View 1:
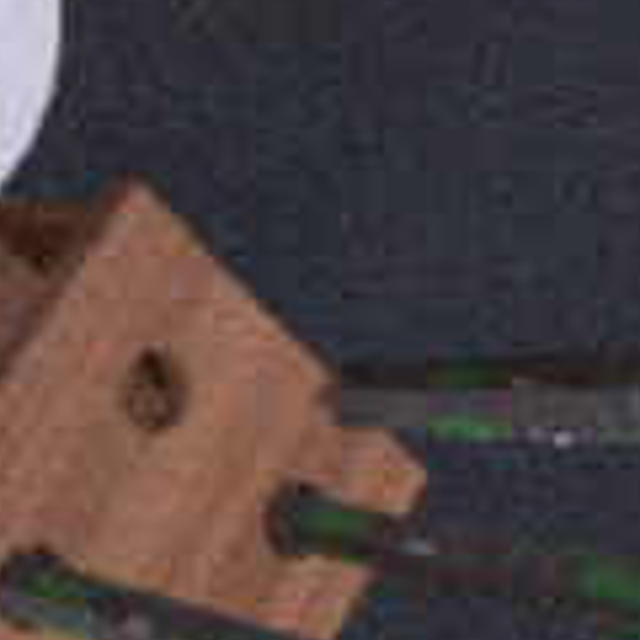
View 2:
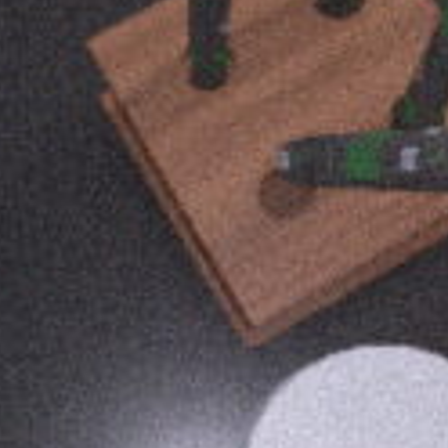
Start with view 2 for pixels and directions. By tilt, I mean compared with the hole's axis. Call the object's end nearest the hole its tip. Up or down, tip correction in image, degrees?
Down 13°
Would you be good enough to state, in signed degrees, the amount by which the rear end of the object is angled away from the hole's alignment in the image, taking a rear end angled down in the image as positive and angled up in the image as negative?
+13°
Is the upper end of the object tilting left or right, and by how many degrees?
Right, 17 degrees
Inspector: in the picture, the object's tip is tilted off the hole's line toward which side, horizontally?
Left
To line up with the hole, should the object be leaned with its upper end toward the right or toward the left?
Its upper end should be leaned toward the left.
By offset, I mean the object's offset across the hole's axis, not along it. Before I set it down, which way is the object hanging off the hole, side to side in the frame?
Left
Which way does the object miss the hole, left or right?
left
